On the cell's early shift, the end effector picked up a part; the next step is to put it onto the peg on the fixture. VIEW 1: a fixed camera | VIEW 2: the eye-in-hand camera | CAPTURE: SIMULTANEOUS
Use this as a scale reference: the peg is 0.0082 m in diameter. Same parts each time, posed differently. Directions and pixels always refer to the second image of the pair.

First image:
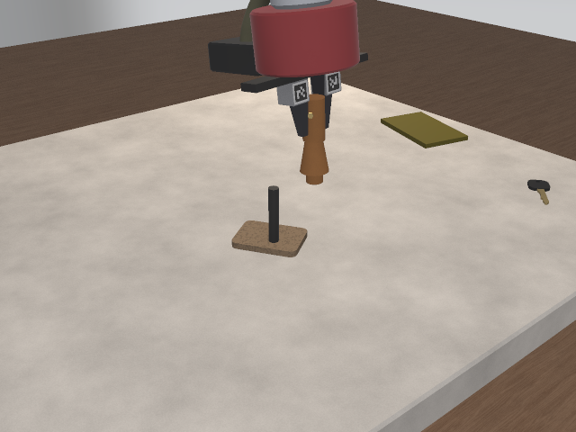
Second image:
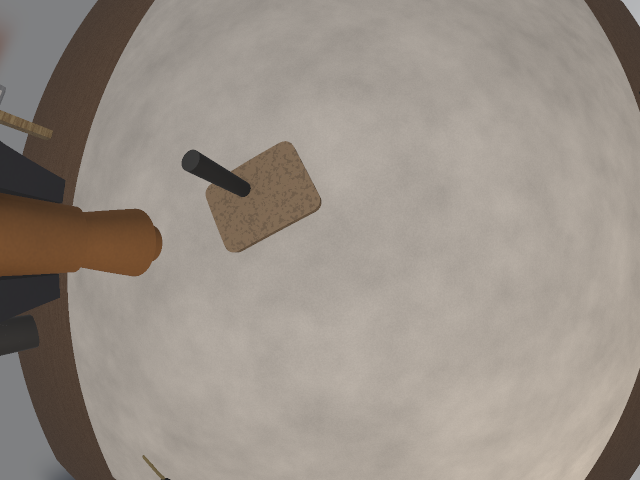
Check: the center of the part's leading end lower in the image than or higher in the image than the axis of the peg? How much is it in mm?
lower, 32.5 mm

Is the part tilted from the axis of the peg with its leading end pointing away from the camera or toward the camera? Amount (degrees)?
away, 3°

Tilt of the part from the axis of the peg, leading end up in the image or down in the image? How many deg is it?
0°
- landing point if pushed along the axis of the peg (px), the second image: [151, 243]
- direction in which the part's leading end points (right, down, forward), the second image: [0.08, 0.04, 1.00]

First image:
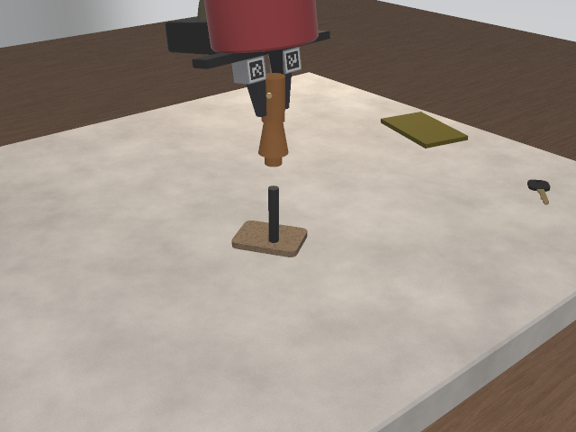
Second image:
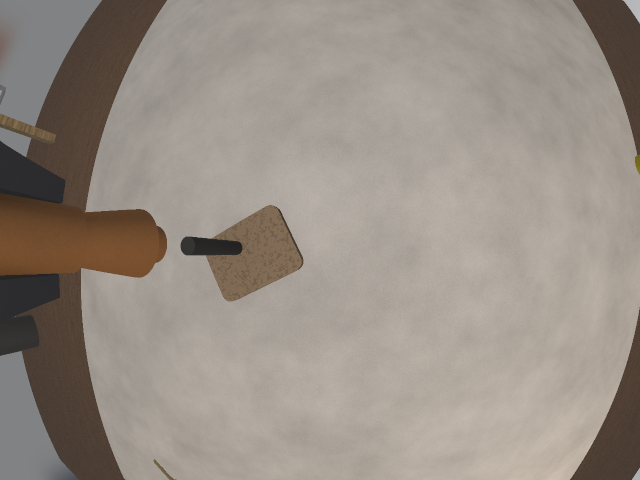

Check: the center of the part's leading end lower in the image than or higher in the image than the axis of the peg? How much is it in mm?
0.0 mm

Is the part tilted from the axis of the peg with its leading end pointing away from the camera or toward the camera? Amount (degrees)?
0°

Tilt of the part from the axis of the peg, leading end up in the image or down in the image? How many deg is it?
0°
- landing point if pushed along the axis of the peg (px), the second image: [187, 245]
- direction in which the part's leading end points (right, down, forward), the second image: [0.14, 0.05, 0.99]

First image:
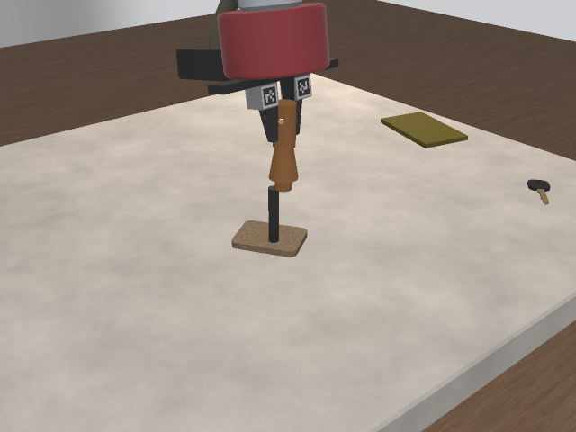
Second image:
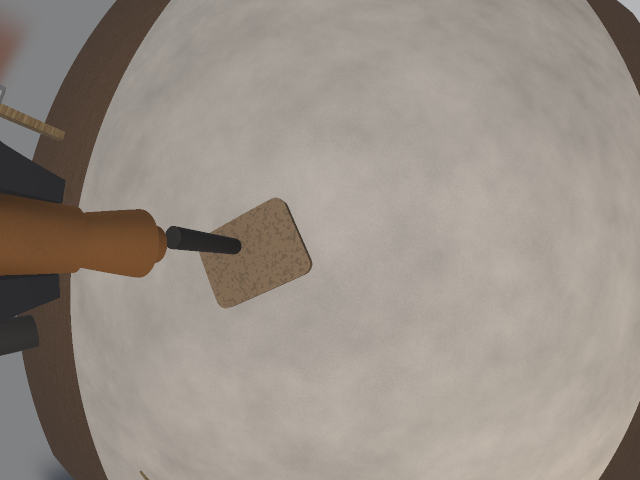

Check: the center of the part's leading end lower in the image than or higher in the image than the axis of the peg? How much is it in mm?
lower, 3.2 mm

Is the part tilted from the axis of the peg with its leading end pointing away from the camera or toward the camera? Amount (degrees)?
away, 1°

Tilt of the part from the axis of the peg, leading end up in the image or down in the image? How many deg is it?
up, 2°
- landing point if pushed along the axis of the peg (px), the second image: [156, 244]
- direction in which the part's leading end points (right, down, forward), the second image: [0.14, 0.05, 0.99]
